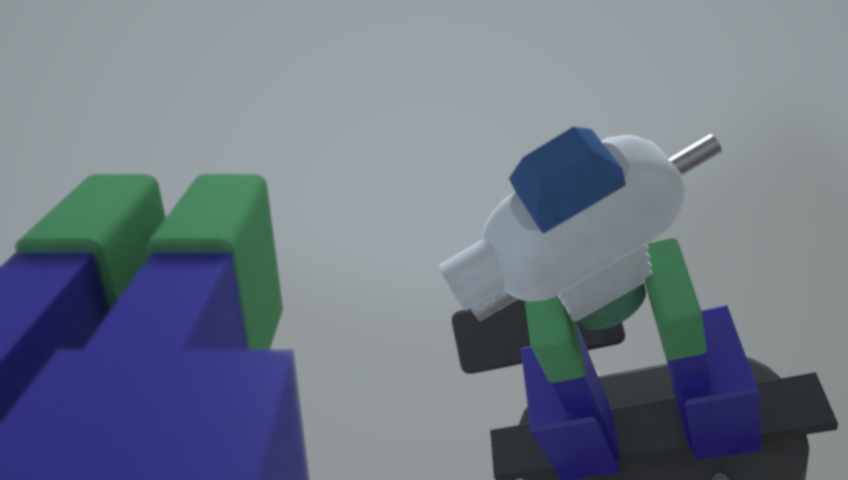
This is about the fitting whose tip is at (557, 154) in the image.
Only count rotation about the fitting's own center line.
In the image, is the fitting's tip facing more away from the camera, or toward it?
Toward

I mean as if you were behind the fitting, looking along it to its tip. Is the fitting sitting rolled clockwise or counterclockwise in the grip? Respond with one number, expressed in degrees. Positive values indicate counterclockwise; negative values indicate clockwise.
-18.6

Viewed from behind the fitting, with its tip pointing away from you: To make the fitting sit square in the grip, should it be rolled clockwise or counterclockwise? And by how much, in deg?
18.6° counterclockwise

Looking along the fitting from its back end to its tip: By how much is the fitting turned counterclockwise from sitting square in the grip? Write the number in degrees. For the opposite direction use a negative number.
-18.6

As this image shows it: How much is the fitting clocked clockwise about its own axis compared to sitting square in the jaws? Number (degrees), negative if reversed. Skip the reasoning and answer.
-18.6
